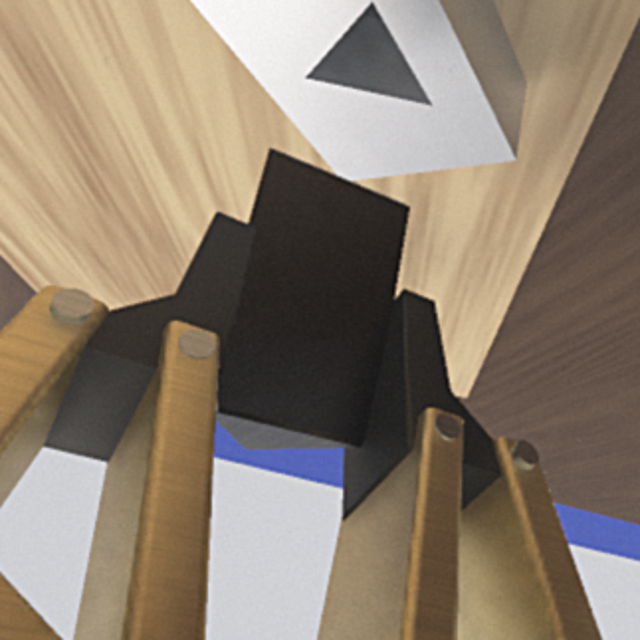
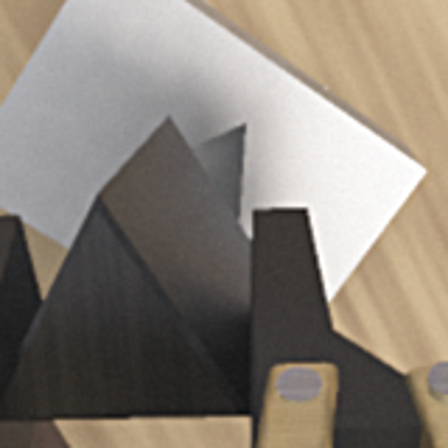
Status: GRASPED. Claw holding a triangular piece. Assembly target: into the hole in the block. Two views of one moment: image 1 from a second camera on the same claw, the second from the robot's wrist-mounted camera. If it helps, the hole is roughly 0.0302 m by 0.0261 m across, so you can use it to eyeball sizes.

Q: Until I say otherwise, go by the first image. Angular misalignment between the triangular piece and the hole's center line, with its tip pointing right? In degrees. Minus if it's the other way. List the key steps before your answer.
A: Tip at (327, 194)
30 mm back along its center line: (295, 331)
If it were straight, that would be at (287, 329)
The difference has a component of 8.3 px right
At about 5.6 px/mm, that's 8.3 / 5.6 = 1.5 mm
Its tail end leans asin(1.5 / 30) = 3° that way, so its tip points left
Answer: -3

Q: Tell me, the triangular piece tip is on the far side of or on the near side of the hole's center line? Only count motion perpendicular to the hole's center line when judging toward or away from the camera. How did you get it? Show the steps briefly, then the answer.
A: The first image: tip at (327, 194), hole at (370, 64)
The second image: tip at (177, 223), hole at (194, 198)
Let g be the gap along the axis, d the offset away from the first image's camera, and s the offset to the right in the first image
s ≈ -1.0 mm
In the first image it looks 26.5 mm out along the axis: 0.74 g + 0.68 d = 26.5
In the second image it looks 4.6 mm out along the axis: 0.25 g - 0.79 d + 0.56 s = 4.6
Solving: g = 32.4 mm, d = 3.7 mm
Answer: Far side

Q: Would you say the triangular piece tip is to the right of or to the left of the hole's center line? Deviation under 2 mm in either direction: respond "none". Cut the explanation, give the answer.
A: none

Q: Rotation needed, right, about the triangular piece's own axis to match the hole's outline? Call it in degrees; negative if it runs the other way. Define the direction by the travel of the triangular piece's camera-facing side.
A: 36
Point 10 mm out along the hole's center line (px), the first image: (360, 99)
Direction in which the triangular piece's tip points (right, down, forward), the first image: [0.11, -0.89, 0.44]
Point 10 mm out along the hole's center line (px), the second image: (190, 211)
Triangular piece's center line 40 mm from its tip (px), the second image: (127, 317)
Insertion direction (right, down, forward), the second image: [-0.07, -0.29, 0.95]
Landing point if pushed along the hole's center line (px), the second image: (193, 178)
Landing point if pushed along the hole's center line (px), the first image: (362, 74)
